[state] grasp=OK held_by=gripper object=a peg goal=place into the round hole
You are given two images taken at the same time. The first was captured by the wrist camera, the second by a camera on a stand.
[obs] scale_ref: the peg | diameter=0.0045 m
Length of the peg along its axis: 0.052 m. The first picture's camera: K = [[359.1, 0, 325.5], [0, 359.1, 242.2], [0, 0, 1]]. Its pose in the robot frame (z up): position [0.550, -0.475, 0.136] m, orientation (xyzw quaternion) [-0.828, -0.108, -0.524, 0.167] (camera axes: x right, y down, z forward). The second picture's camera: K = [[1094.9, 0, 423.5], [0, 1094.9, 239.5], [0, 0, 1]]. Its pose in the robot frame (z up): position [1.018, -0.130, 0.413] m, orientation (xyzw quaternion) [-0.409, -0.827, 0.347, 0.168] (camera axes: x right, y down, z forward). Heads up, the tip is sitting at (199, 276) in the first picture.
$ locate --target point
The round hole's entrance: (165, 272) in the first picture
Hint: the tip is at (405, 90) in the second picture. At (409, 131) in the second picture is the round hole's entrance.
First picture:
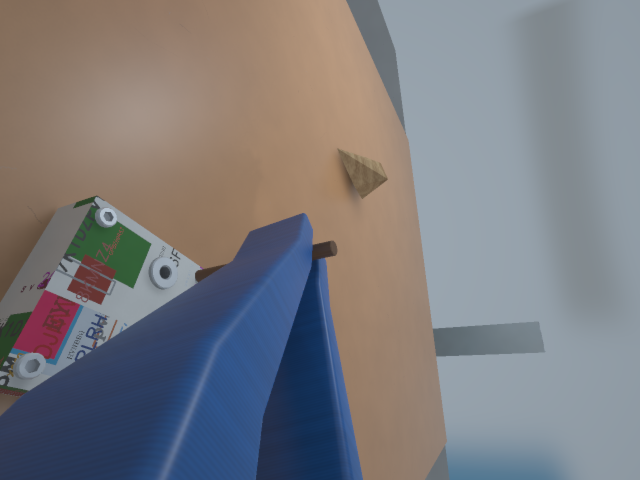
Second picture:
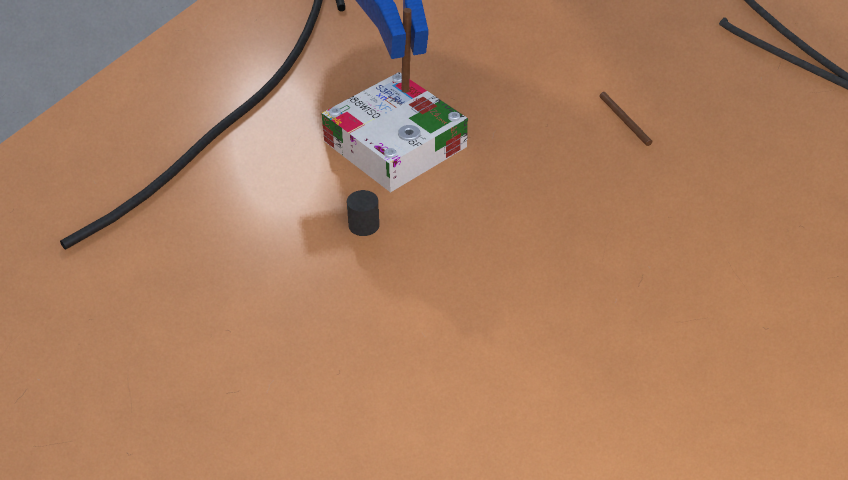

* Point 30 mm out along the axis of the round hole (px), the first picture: (227, 261)
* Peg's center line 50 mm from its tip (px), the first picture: (328, 249)
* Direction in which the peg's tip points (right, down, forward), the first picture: [-0.89, 0.20, 0.41]
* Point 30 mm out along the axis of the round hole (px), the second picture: (408, 88)
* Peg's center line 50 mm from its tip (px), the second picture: (407, 12)
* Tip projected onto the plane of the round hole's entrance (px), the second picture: (406, 122)
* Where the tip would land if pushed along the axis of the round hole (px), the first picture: (152, 284)
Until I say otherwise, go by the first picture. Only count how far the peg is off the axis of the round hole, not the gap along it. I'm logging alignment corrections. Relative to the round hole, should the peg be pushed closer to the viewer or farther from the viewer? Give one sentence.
It should be pushed farther from the viewer.
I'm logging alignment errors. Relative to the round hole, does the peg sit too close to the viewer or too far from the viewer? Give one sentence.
It sits too close to the viewer.
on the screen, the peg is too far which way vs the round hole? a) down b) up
a
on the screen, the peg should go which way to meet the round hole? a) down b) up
b
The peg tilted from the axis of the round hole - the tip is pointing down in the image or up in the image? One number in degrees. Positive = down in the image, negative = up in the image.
2
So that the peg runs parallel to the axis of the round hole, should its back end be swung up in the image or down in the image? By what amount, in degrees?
Down, 2 degrees
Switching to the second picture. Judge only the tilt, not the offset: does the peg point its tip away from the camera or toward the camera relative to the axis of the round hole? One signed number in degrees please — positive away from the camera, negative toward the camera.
-1
